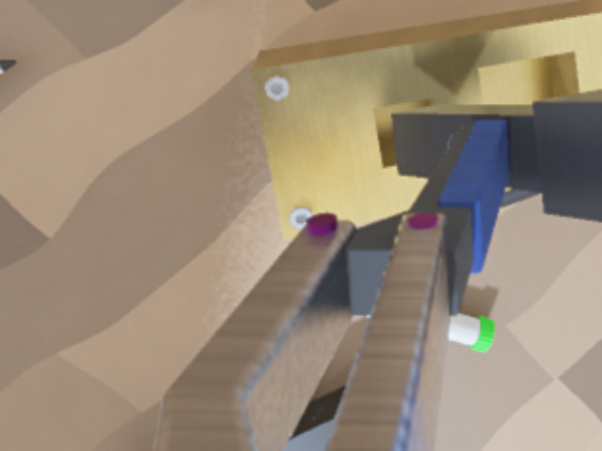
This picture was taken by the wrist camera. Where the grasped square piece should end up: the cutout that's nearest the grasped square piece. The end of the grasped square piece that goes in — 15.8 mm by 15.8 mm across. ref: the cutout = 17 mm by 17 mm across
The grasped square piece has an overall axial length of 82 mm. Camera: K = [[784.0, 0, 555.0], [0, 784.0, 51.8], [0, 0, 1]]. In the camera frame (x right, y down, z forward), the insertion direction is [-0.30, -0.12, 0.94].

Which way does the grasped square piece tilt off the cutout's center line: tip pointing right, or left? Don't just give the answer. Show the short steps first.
Tip at (419, 138)
50 mm back along its center line: (551, 146)
If it were straight, that would be at (454, 196)
The difference has a component of 104.3 px right
At about 4.75 px/mm, that's 104.3 / 4.75 = 22.0 mm
Its rear end leans asin(22.0 / 50) = 26° that way, so its tip points left
=> left
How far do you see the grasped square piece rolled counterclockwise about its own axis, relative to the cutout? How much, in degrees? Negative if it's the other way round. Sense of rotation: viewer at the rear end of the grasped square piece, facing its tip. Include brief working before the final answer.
Across its tip, its midline runs from (416, 110) to (422, 166)
Matched to the cutout, that would run from (414, 111) to (424, 166)
So it's rolled about 5° clockwise
=> -5
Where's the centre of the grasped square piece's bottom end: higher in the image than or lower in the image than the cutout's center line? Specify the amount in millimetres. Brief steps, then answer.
Tip at (419, 138), cutout at (408, 132)
Gap along the axis ≈ 14.0 mm
Pushed straight in, it lands at (412, 127)
Its miss has a component of 5.4 px toward the top of the picture
Scale that way ≈ 3.55 px/mm
Offset = 5.4 / 3.55 = 1.5 mm
=> 1.5 mm higher
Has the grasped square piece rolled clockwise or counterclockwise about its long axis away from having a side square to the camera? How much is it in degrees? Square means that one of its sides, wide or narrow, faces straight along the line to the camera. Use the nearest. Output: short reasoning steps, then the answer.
Across its tip, its midline runs from (416, 110) to (422, 166)
Square to the camera, that would run from (421, 110) to (417, 167)
So it's rolled about 13° counterclockwise
=> 13° counterclockwise
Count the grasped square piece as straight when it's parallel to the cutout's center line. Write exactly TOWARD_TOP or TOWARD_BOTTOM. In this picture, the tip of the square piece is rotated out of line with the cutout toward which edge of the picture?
TOWARD_BOTTOM
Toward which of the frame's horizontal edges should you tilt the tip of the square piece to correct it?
Toward the top edge
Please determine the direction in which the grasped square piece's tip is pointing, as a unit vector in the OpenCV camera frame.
[-0.69, 0.05, 0.72]
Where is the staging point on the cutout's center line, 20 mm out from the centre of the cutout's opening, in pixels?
(418, 150)
